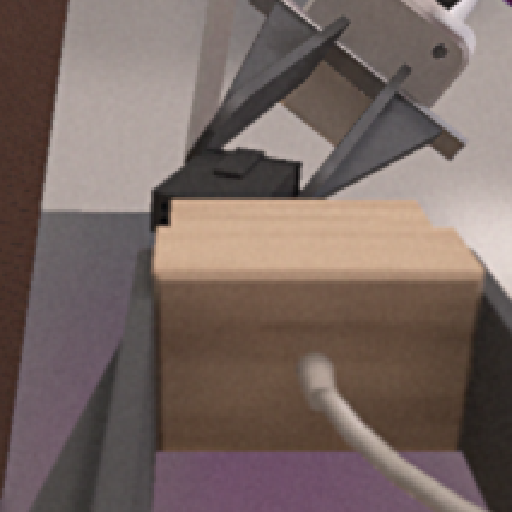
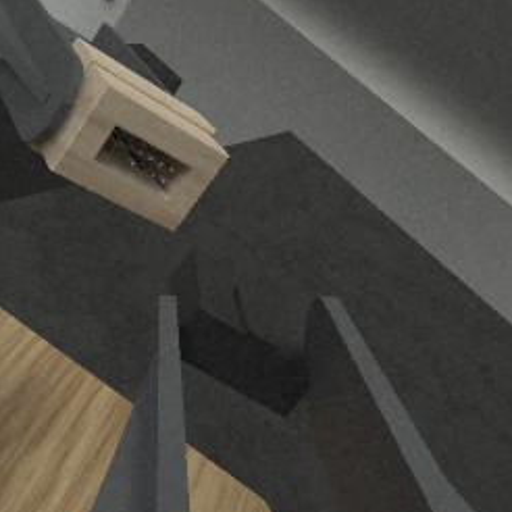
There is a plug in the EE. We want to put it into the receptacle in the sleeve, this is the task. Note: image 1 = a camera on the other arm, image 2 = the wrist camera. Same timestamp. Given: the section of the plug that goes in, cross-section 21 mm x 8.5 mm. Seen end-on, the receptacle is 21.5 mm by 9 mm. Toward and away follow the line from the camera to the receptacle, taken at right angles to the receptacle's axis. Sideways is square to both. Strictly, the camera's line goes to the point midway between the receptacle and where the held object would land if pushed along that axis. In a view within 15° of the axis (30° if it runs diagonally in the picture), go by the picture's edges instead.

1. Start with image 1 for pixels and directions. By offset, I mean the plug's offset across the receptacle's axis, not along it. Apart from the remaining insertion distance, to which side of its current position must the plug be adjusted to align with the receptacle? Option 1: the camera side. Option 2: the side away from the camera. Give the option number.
1
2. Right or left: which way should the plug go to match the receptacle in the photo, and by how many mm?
Right, 13.5 mm
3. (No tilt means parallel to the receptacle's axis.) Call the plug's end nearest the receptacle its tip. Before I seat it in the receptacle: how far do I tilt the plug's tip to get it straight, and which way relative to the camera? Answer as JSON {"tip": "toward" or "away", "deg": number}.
{"tip": "away", "deg": 4}
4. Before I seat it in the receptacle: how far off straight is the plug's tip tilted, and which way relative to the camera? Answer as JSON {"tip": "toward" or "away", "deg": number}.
{"tip": "toward", "deg": 4}
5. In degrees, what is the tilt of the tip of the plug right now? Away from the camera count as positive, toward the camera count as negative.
-4°
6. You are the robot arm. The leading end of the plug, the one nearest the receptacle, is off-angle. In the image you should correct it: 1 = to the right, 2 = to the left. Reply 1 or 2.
1
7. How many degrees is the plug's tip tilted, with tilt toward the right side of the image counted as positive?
-21°
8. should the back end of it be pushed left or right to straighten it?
left
